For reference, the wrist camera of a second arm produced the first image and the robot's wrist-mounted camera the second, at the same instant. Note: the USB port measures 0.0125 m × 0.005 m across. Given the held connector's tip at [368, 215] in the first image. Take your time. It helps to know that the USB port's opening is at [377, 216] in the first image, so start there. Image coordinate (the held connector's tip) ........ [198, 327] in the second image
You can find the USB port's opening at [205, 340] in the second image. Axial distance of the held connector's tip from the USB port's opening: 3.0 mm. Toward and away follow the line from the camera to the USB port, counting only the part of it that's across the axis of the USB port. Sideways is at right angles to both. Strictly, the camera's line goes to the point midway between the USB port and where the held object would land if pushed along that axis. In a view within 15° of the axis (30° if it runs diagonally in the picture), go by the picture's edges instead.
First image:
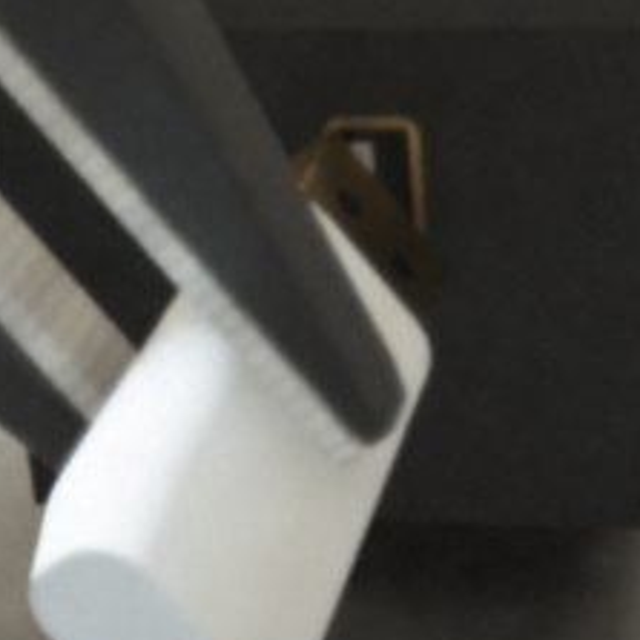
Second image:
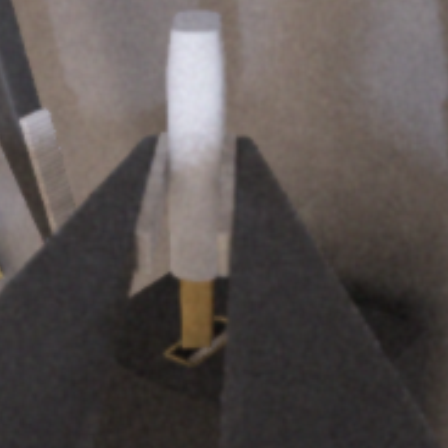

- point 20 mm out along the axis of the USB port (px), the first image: [310, 350]
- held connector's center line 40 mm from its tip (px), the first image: [196, 554]
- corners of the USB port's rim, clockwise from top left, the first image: [332, 127], [408, 127], [420, 303], [347, 301]
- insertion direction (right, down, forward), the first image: [0.20, -0.42, 0.89]
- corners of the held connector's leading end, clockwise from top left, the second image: [186, 308], [214, 308], [211, 349], [181, 348]
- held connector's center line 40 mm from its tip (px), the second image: [196, 80]
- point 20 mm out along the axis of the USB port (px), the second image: [200, 225]
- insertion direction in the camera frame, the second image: [0.03, 0.93, 0.36]
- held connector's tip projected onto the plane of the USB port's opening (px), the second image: [199, 344]
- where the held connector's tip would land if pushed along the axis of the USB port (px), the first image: [376, 197]
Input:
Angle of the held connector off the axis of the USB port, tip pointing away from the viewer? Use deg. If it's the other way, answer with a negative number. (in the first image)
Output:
-2
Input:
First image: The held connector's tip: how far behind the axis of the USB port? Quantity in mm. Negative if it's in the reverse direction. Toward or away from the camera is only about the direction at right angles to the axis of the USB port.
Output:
-1
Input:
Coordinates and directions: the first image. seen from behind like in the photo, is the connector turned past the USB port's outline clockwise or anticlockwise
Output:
anticlockwise
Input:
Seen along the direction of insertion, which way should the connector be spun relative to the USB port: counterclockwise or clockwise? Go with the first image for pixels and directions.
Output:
It should be spun clockwise.
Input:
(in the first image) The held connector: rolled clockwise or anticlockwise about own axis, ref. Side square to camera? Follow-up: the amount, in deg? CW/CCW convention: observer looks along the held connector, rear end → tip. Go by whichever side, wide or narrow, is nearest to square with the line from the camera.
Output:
clockwise, 26°
